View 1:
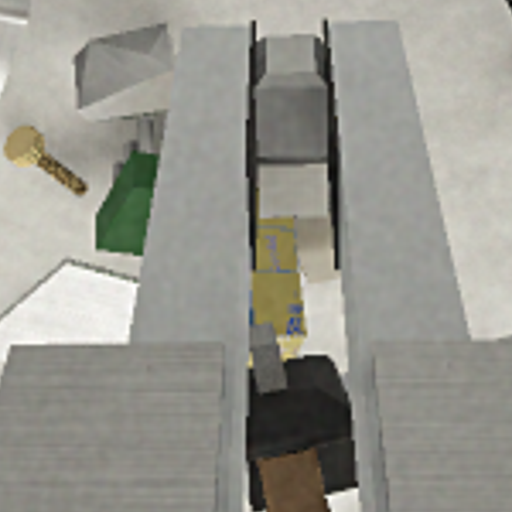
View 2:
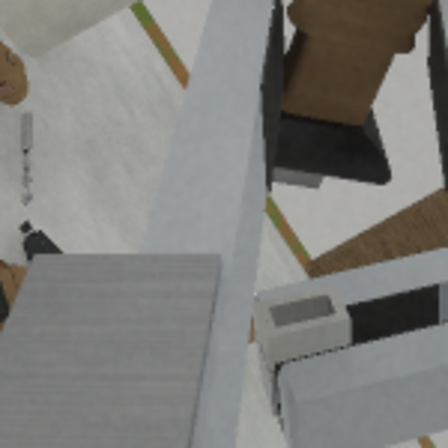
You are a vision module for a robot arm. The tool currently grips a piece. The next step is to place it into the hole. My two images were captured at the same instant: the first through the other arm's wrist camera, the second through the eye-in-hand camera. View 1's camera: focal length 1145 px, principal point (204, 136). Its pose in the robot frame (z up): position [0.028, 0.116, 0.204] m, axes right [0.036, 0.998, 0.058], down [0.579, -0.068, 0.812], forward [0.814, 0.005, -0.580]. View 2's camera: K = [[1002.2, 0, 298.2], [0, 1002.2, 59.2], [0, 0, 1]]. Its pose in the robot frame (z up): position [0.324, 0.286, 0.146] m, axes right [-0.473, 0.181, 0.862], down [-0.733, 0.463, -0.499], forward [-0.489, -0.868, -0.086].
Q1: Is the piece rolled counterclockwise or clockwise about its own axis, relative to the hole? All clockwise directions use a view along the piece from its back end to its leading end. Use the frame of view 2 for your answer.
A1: clockwise
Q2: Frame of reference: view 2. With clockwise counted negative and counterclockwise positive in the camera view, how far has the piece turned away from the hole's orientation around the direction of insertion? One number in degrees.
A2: -7°
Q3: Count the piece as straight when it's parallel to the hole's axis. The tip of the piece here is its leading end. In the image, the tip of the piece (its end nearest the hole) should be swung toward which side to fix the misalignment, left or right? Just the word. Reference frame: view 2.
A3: right
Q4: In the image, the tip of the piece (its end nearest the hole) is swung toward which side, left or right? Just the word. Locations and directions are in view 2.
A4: left
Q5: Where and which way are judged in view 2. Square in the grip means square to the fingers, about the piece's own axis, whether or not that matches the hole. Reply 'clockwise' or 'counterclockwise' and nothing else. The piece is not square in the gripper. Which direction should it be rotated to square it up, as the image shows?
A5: clockwise
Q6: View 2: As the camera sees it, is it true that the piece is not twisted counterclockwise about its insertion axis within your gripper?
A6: No
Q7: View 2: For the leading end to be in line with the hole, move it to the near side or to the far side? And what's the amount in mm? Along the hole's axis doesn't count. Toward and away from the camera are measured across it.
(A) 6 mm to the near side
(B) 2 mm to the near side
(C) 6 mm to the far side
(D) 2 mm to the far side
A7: A
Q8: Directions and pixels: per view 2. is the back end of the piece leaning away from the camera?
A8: no
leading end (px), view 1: (261, 334)
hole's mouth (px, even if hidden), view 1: (293, 188)
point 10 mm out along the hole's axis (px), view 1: (294, 240)
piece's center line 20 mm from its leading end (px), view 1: (283, 440)
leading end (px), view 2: (288, 176)
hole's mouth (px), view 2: (302, 310)
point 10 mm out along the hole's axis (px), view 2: (300, 272)
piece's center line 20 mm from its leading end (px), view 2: (321, 97)
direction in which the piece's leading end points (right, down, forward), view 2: [-0.31, 0.80, 0.52]
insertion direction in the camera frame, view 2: [0.04, 0.88, 0.48]
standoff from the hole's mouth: 29 mm
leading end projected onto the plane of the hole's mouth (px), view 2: (294, 290)
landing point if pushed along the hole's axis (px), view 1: (254, 189)
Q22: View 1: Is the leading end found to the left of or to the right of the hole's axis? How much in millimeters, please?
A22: 6 mm left
